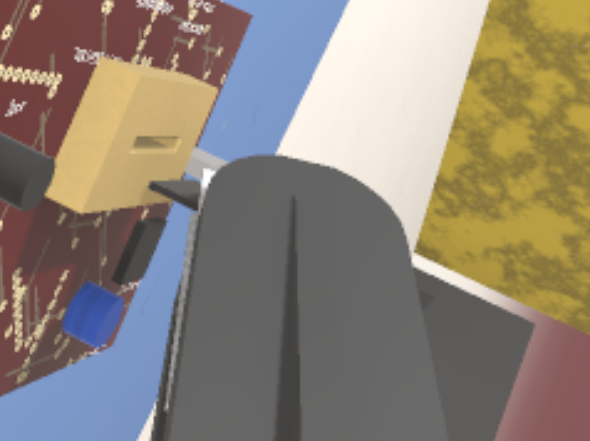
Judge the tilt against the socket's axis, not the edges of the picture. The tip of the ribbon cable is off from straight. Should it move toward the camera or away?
toward
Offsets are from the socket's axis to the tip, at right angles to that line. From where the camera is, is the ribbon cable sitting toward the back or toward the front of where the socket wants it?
back
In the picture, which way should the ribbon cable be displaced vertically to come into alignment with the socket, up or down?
Up
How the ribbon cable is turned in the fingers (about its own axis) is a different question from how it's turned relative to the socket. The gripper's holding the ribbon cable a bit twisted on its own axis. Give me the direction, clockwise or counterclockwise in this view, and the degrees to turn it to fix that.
Counterclockwise, 26°
